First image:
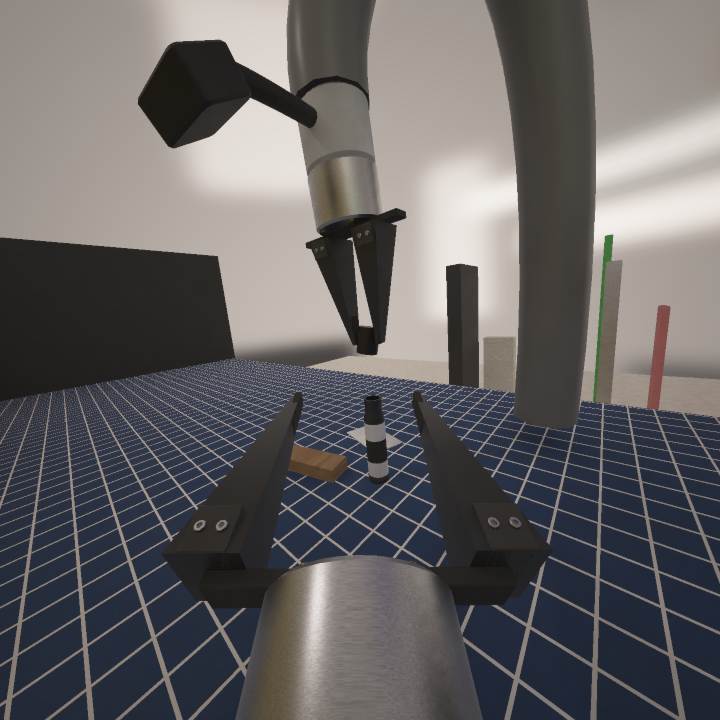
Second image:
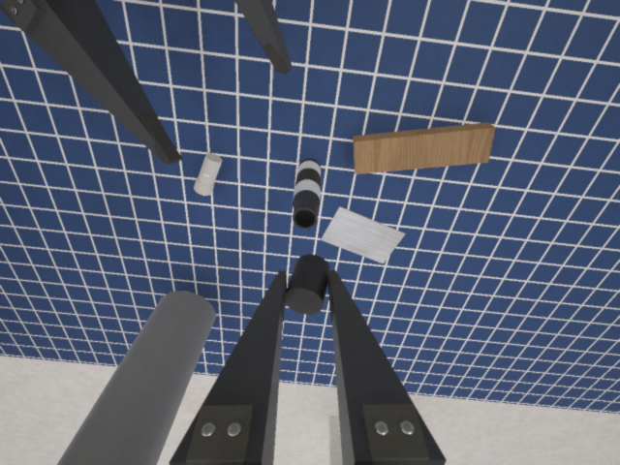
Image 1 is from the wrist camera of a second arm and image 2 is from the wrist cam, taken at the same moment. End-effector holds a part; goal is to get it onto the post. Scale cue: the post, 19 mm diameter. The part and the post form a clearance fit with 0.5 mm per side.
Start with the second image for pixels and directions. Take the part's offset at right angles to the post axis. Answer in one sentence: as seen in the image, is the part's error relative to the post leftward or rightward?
Its error is rightward.

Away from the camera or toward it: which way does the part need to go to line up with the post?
toward

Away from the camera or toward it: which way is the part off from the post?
away

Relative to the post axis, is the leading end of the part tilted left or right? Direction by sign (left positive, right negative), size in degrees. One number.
-9

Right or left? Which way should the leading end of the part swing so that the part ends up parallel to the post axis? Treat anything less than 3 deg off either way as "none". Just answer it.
left

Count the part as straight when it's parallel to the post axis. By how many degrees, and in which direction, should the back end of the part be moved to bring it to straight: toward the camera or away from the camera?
5°, toward the camera

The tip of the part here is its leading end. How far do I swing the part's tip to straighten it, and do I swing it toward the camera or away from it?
5°, away from the camera

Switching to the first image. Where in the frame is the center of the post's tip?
(372, 397)

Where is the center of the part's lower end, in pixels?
(366, 353)

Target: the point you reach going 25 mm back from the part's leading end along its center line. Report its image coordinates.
(369, 330)

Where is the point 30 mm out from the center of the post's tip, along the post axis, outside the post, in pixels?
(370, 370)

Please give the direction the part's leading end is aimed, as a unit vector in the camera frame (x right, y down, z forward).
[-0.10, 0.97, 0.20]

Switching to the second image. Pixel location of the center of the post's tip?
(304, 219)

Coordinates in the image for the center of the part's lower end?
(312, 267)

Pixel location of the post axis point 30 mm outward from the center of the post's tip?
(302, 242)

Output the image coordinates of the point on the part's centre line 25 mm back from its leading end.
(304, 297)

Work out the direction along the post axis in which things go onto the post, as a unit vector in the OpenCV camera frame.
[0.03, -0.56, 0.83]

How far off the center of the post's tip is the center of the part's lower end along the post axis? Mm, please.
47.6 mm

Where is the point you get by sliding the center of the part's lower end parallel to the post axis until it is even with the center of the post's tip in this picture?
(314, 226)

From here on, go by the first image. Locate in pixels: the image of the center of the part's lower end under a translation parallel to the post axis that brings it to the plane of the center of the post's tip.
(370, 395)

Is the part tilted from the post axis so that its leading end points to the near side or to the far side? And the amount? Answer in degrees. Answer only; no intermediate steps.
far side, 1 deg

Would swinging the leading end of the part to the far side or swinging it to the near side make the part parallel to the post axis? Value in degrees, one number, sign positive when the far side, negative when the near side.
-1

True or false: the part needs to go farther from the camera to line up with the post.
False

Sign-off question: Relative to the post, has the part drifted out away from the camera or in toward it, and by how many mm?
Out away from the camera, 9.7 mm

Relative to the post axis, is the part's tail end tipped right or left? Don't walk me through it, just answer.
right
